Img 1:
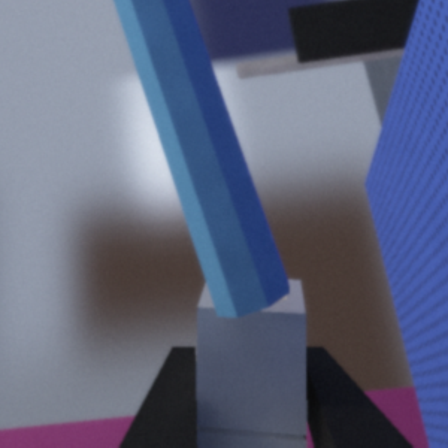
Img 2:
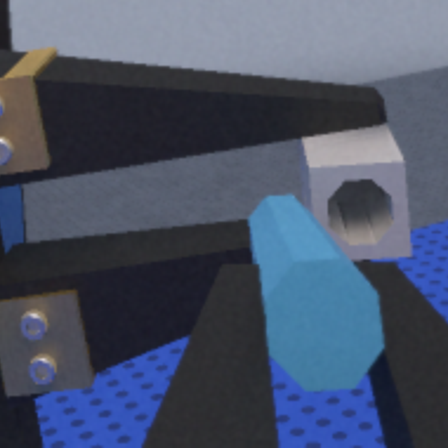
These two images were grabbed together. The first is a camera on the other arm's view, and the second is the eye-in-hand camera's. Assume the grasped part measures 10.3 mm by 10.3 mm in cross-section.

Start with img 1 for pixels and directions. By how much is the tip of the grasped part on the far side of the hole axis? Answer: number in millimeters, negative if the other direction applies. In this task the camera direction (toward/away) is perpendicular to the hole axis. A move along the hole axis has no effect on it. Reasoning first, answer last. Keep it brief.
Img 1: tip at (254, 299), hole at (252, 292)
Img 2: tip at (281, 230), hole at (360, 212)
Let g be the gap along the axis, d the offset away from img 1's camera, and s the offset to the right in img 1
s ≈ 0.2 mm
In img 1 it looks -0.8 mm out along the axis: 0.95 g + 0.3 d = -0.8
In img 2 it looks -12.9 mm across the axis (right is positive): 0.98 d - 0.22 s = -12.9
Solving: g = 3.3 mm, d = -13.1 mm
Answer: -13.1
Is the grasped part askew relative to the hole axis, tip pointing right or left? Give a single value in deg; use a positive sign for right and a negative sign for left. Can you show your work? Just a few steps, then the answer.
Tip at (254, 299)
30 mm back along its center line: (182, 90)
If it were straight, that would be at (254, 78)
The difference has a component of 72.1 px left
At about 6.92 px/mm, that's 72.1 / 6.92 = 10.4 mm
Its back end leans asin(10.4 / 30) = 20° that way, so its tip points right
Answer: 20
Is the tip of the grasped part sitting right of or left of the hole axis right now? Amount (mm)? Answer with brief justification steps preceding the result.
Tip at (254, 299), hole at (252, 292)
Gap along the axis ≈ 3.3 mm
Pushed straight in, it lands at (254, 324)
Its miss has a component of 1.5 px right
Scale that way ≈ 6.85 px/mm
Offset = 1.5 / 6.85 = 0.2 mm
Answer: 0.2 mm right
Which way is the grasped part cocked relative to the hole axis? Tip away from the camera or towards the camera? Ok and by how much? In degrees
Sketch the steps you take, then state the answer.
If it were straight, the grasped part would be seen about 72° from end-on
It's seen about 74° from end-on
Its back end leans 74 - 72 = 2° away from the camera, so its tip points towards the camera
Answer: 2 deg towards
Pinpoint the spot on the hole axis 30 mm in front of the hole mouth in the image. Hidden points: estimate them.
(253, 99)
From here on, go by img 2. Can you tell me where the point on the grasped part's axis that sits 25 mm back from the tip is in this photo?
(291, 251)
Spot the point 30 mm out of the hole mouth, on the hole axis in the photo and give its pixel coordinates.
(396, 319)
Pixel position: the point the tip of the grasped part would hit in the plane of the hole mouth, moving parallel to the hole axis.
(280, 220)
